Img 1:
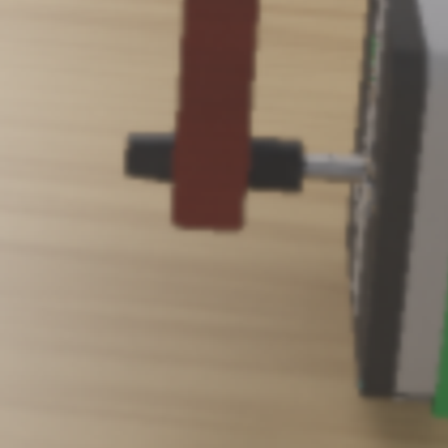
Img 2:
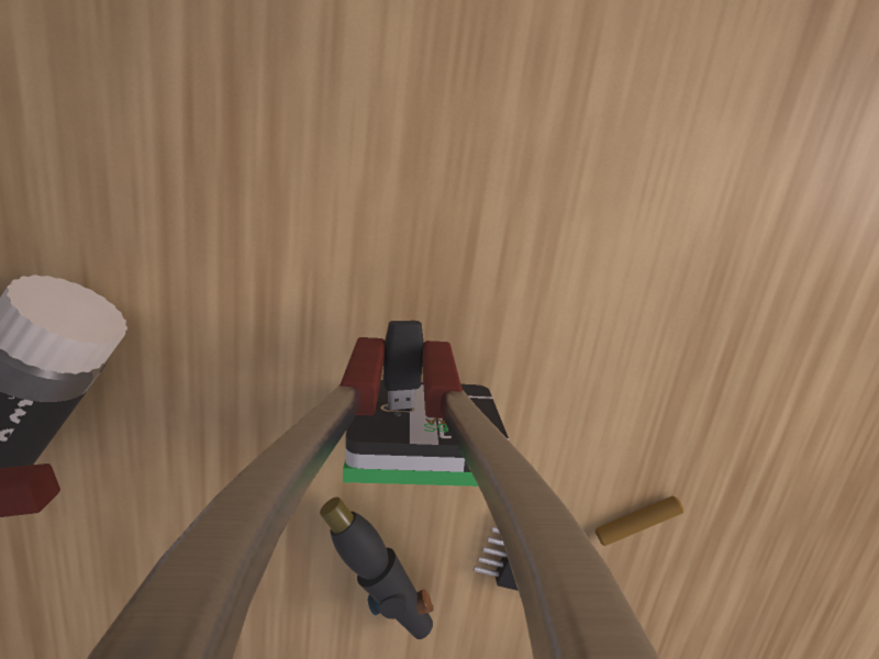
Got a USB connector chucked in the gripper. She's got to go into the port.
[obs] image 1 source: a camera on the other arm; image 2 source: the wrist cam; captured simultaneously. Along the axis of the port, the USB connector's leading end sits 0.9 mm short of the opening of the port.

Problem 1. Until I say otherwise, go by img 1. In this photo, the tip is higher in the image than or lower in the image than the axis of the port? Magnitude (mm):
Higher, 1.6 mm
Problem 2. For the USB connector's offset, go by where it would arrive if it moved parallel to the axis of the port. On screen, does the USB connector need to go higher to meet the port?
No
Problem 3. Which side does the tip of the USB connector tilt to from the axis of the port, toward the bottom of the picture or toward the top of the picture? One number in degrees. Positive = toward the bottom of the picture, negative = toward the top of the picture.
0
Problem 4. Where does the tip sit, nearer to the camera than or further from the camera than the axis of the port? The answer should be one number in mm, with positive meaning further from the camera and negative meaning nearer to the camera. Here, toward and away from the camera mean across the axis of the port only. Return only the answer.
0.2
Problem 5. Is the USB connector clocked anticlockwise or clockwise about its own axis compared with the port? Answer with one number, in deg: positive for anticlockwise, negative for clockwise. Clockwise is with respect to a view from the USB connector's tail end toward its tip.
16
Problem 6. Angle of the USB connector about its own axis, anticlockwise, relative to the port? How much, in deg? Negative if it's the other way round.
16
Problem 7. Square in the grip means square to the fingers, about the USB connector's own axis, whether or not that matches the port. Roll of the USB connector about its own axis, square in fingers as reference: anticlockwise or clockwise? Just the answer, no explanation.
Anticlockwise
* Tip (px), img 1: (363, 170)
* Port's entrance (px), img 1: (370, 185)
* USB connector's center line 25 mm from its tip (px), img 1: (146, 155)
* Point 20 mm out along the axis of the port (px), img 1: (196, 173)
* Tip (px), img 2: (400, 407)
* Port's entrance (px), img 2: (397, 408)
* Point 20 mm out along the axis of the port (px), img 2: (401, 347)
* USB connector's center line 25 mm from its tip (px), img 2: (404, 330)
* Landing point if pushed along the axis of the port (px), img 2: (400, 410)
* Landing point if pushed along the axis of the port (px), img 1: (371, 171)
